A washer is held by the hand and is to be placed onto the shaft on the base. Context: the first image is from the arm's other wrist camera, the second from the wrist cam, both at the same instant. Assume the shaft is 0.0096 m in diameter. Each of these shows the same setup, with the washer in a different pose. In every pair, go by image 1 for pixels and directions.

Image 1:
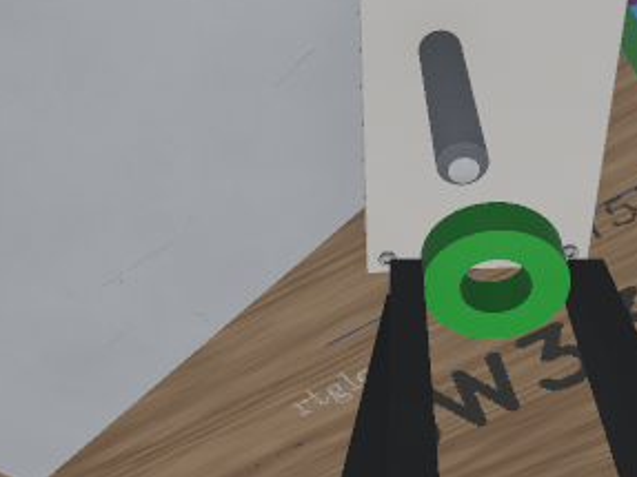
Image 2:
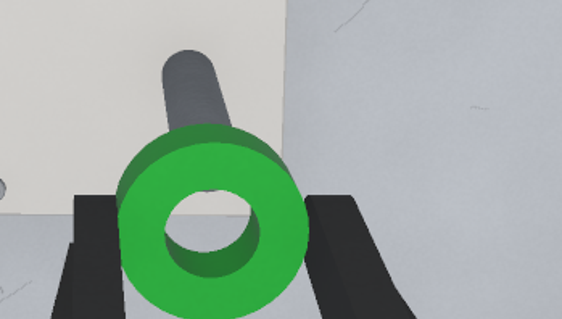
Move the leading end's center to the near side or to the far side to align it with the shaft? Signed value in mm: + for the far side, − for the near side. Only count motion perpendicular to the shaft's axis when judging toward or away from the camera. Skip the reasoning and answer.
-2.3
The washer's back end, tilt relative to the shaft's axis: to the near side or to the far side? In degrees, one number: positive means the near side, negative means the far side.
1
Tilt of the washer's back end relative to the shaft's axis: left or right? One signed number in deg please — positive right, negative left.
-2
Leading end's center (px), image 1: (491, 256)

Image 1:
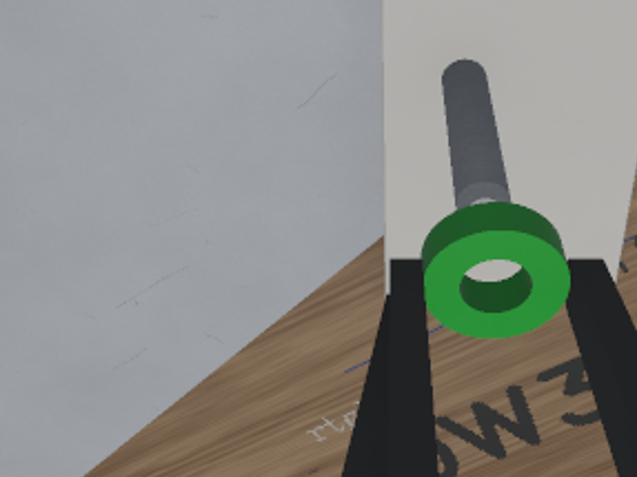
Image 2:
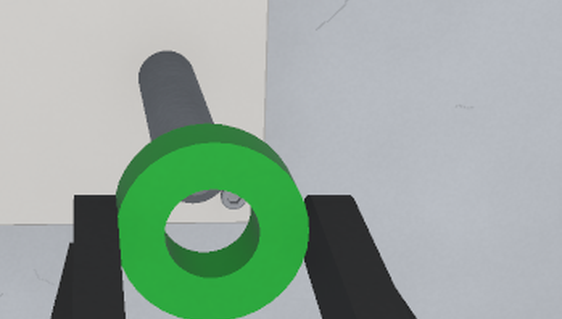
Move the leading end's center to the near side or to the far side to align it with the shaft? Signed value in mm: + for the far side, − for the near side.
0.0
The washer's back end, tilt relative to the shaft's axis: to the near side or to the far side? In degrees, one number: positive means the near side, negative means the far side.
0
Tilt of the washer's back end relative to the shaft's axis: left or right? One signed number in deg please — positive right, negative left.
0
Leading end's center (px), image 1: (491, 256)

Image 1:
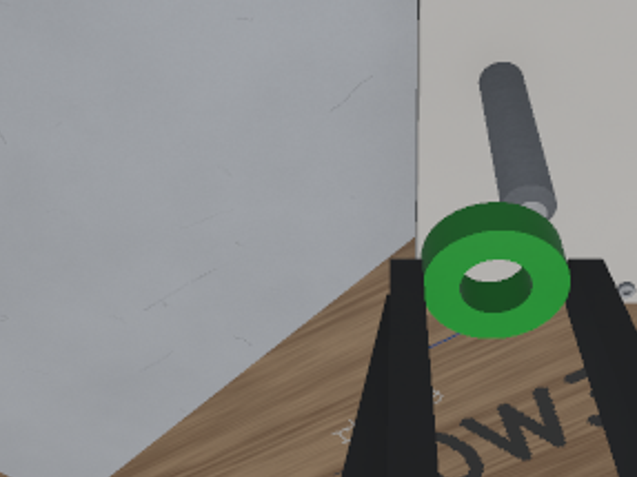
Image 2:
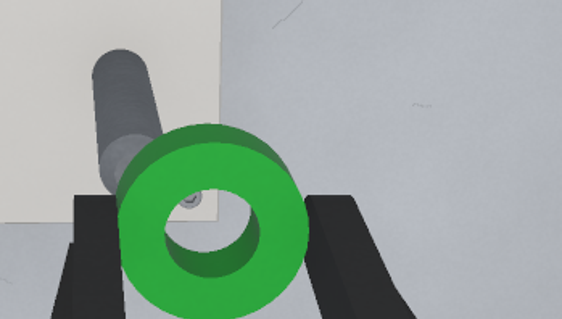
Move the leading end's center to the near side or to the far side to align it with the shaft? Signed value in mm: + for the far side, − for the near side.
2.1
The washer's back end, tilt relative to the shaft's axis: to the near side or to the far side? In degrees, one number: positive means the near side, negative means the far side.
0
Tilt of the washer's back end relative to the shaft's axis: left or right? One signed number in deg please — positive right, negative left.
0
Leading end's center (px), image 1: (491, 256)

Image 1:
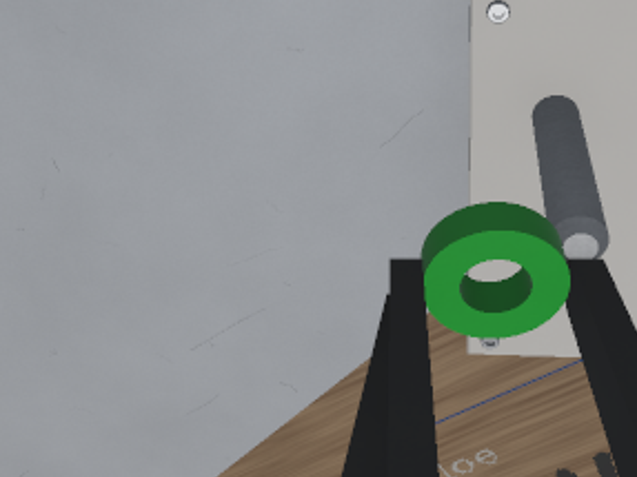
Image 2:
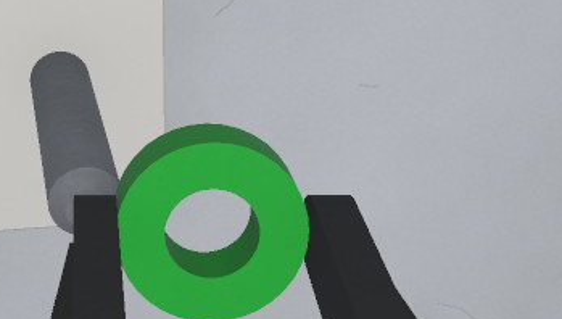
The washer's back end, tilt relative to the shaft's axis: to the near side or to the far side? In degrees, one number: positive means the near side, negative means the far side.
-5
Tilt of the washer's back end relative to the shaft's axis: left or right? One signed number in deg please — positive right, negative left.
4
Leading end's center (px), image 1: (491, 256)

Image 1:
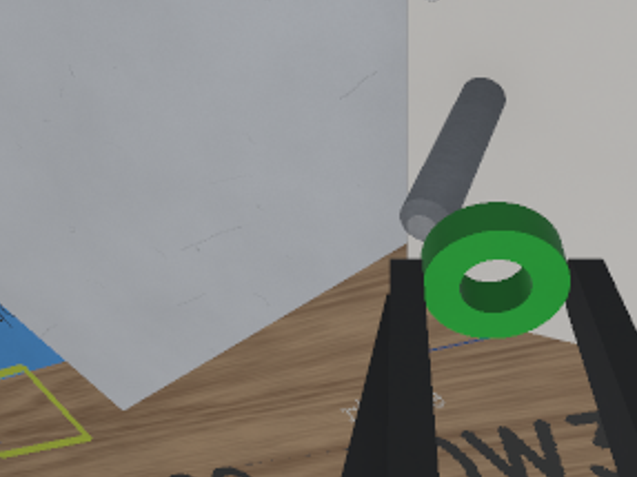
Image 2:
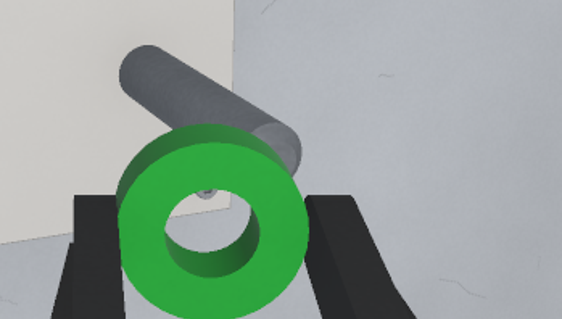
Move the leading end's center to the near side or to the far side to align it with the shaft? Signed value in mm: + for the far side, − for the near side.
5.6
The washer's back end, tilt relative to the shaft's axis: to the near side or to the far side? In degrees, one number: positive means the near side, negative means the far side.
5
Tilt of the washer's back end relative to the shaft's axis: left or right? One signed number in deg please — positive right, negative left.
18
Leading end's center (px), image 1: (491, 256)

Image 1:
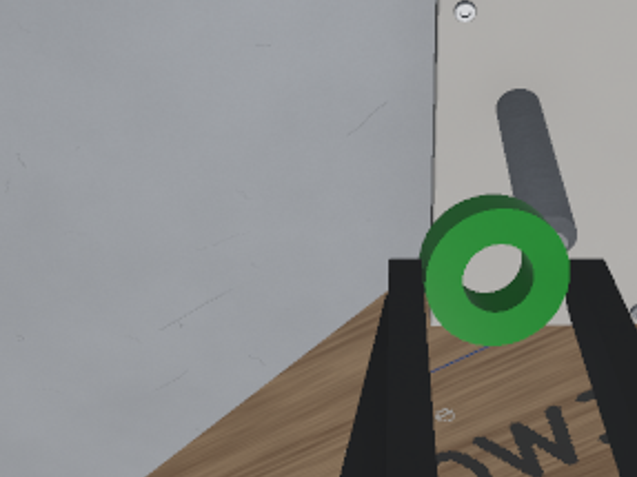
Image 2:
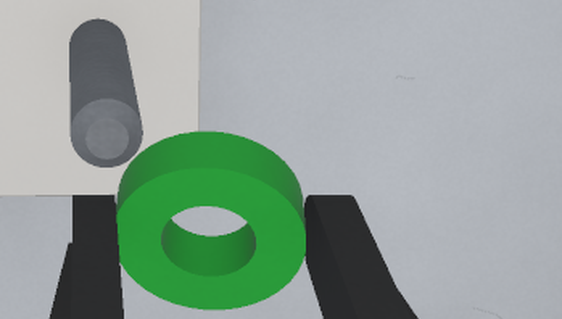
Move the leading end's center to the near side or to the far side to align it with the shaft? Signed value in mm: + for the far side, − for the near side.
7.5
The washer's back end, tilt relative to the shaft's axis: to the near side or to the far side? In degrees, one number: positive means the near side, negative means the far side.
17
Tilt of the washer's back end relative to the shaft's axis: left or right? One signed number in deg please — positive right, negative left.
11
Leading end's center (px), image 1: (487, 260)
